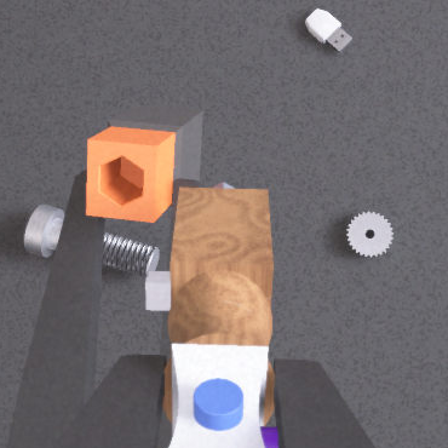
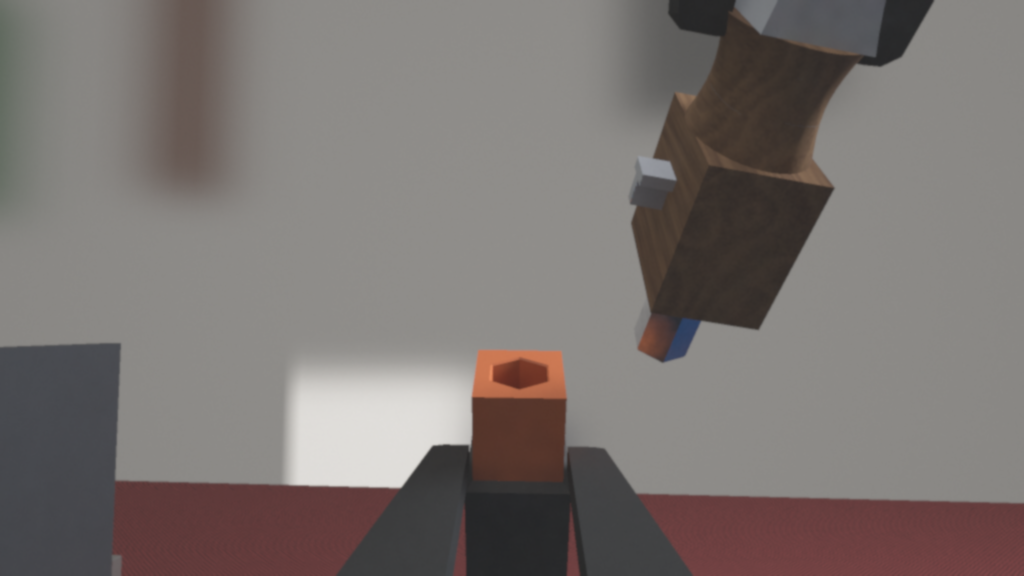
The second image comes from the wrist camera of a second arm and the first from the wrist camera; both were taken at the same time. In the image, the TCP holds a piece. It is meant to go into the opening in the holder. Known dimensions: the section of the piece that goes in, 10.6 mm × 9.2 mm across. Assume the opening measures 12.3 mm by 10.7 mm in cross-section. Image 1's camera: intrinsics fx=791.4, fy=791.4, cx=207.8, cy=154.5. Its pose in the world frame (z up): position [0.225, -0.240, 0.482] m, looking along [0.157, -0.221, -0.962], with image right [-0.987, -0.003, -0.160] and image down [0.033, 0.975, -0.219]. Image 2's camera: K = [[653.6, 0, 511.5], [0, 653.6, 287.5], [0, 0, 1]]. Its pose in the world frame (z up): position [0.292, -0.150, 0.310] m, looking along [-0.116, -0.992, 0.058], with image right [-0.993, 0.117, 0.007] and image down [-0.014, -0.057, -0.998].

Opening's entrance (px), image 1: (121, 181)
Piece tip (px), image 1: (223, 201)
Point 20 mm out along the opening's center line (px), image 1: (93, 203)
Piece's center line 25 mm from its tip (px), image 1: (221, 267)
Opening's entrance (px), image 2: (519, 372)
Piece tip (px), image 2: (658, 344)
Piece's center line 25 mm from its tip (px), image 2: (704, 233)
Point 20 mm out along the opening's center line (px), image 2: (520, 275)
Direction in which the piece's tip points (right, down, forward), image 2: [-0.18, 0.79, 0.59]
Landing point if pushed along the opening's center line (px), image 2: (655, 375)
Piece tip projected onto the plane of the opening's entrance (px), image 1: (228, 193)

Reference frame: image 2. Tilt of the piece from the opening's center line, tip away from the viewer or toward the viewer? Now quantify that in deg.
14° away

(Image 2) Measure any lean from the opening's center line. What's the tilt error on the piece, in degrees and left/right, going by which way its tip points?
12° left
